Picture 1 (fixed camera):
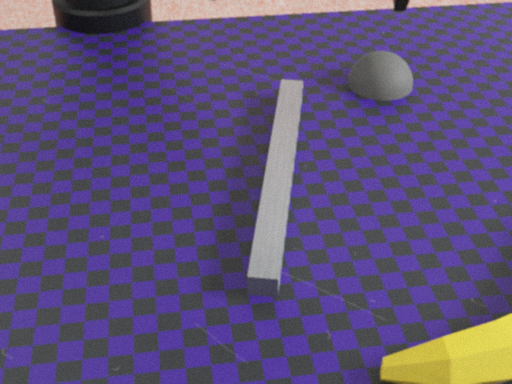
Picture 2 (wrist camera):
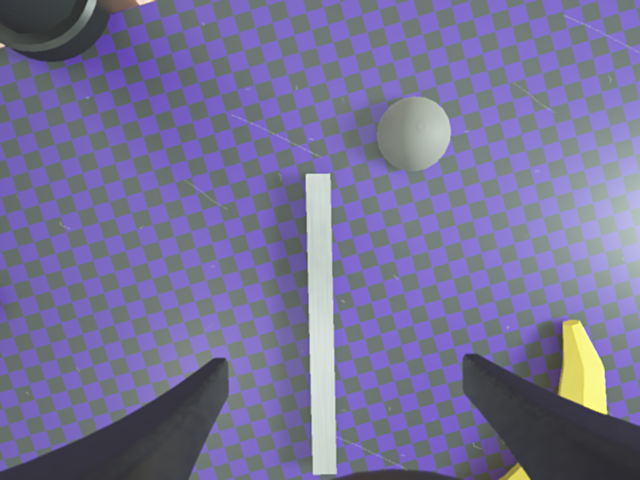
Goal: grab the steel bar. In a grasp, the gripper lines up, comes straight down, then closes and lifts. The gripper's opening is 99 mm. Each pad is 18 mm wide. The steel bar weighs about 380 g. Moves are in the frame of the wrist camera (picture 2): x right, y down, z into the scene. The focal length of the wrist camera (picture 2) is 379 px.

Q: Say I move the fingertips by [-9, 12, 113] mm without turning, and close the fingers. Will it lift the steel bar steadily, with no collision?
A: Yes.

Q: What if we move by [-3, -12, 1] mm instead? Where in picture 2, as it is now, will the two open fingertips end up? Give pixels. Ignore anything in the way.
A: [221, 347] and [454, 344]

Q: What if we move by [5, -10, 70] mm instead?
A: [263, 318] and [426, 315]
